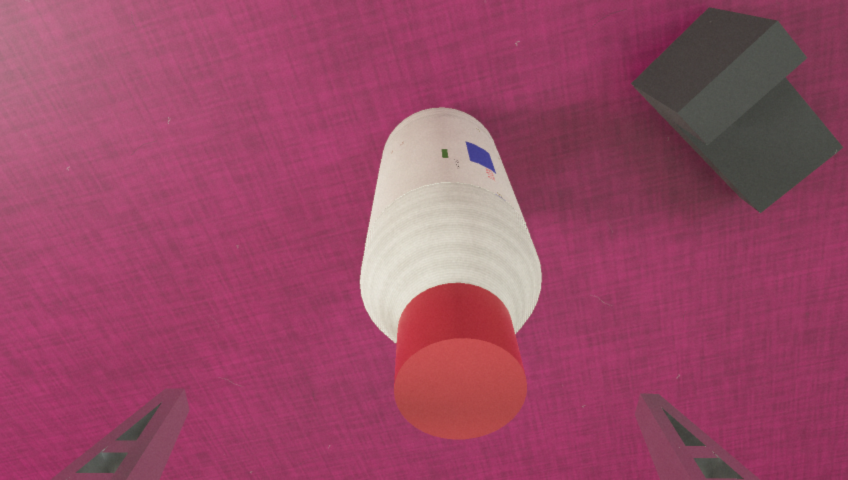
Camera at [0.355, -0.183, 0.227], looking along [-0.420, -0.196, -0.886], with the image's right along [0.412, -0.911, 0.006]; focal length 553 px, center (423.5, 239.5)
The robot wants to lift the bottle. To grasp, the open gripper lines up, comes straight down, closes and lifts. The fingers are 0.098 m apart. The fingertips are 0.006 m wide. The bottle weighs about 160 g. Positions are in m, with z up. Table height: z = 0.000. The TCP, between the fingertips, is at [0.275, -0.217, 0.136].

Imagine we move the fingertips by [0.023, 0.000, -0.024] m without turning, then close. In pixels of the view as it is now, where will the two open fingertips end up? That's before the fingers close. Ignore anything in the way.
[247, 258] and [656, 264]

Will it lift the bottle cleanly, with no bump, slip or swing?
No.

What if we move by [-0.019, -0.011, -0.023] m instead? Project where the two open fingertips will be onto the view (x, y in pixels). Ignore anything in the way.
[241, 400] and [601, 404]

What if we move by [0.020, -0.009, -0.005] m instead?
[262, 329] and [718, 335]

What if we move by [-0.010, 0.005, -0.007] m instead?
[168, 401] and [584, 405]

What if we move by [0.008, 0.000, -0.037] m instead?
[245, 279] and [607, 284]

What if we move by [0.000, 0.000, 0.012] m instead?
[164, 442] and [658, 447]

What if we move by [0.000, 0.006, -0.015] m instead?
[183, 345] and [593, 350]
